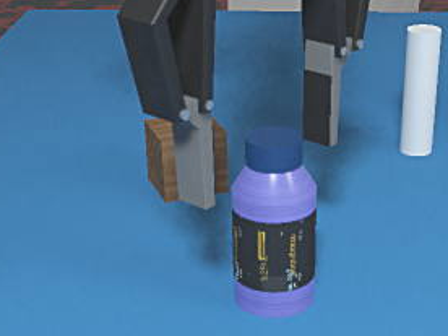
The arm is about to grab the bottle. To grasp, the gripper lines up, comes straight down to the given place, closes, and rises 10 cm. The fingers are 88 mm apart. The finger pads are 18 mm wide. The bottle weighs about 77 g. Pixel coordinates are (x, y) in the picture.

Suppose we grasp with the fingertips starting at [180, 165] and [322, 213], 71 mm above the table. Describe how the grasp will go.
It slips out as the fingers close.
